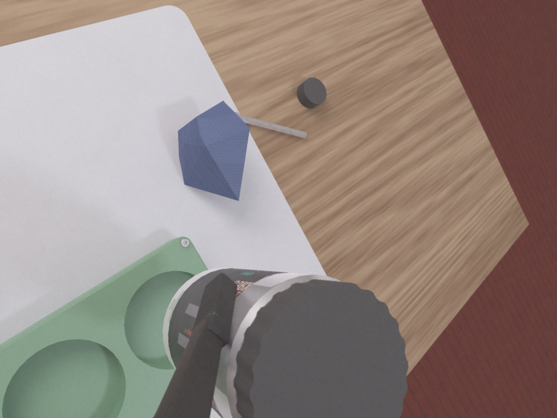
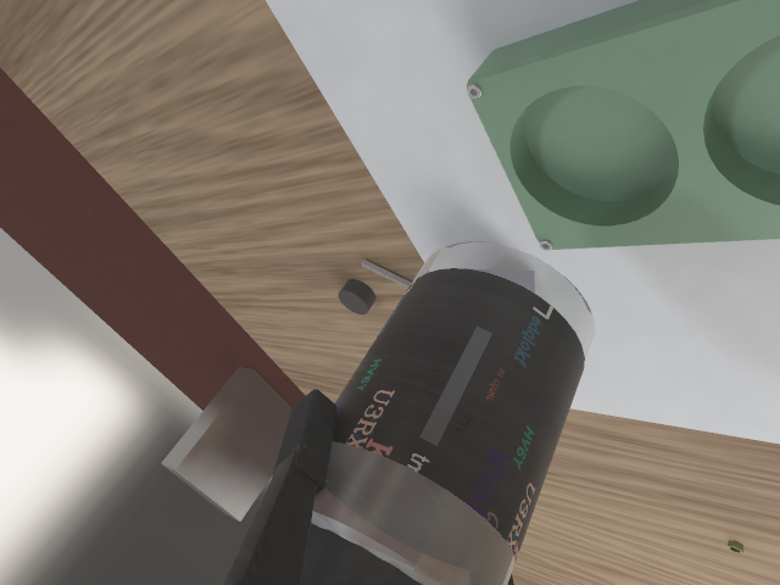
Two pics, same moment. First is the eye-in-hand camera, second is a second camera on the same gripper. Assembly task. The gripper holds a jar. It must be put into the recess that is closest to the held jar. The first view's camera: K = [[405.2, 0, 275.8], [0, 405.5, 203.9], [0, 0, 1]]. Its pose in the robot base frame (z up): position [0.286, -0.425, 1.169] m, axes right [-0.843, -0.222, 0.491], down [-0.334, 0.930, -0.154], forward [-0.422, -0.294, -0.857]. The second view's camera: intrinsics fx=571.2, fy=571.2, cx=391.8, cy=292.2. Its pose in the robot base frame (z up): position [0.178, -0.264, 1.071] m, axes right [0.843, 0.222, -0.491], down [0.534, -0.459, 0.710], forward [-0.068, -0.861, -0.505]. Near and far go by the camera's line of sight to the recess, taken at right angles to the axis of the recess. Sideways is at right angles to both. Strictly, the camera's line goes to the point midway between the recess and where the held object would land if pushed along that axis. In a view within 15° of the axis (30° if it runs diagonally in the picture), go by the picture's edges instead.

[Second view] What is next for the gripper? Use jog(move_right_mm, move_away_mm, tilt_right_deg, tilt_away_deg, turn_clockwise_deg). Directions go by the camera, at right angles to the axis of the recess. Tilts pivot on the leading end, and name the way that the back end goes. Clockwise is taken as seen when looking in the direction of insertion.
jog(2.0, -3.6, -2, 3, 0)
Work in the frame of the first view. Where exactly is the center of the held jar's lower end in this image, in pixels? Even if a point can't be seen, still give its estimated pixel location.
(219, 325)
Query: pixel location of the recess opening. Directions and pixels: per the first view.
(174, 319)
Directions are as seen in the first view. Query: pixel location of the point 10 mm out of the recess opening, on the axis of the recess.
(178, 320)
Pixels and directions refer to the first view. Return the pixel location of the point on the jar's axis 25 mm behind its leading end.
(237, 333)
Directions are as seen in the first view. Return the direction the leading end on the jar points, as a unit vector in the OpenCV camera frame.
[-0.46, 0.11, 0.88]
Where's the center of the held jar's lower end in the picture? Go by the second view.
(503, 307)
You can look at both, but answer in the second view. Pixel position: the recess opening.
(588, 162)
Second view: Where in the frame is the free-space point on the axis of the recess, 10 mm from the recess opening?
(580, 177)
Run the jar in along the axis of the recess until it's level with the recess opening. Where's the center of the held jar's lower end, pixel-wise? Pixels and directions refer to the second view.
(580, 166)
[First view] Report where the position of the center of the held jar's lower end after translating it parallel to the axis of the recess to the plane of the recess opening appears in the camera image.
(178, 313)
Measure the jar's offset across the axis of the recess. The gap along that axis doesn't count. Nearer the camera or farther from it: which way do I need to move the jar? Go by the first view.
Nearer the camera.
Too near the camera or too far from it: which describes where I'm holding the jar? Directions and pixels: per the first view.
Too far from it.
